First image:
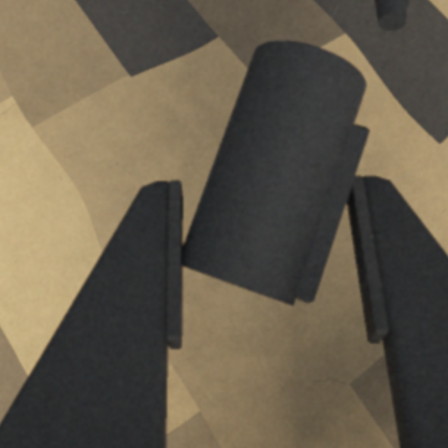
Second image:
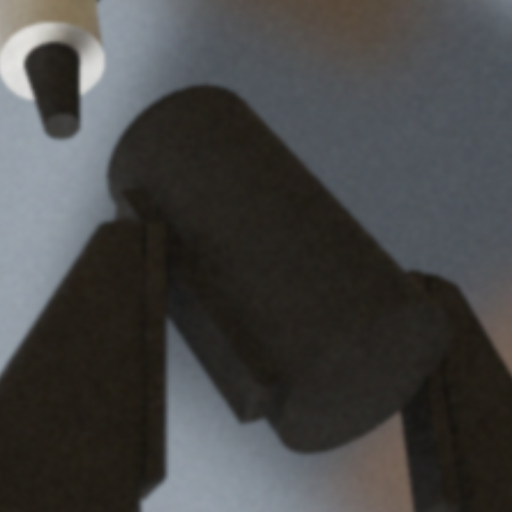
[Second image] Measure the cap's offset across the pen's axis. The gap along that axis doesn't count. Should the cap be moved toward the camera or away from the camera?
toward the camera
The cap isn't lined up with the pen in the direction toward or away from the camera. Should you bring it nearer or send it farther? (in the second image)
Nearer
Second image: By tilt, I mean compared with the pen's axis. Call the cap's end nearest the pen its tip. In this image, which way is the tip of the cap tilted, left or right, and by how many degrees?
Left, 18 degrees
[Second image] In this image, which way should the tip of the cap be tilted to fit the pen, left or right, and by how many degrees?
Right, 18 degrees
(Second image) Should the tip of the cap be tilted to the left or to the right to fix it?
The tip should be tilted to the right.
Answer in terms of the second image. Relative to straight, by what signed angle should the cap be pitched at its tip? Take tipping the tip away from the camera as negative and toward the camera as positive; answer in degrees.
+7°
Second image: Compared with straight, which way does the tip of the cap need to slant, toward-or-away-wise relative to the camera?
Toward the camera
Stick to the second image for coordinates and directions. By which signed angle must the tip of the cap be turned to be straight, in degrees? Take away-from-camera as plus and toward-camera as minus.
-7°
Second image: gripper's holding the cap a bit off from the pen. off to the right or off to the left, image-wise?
to the right
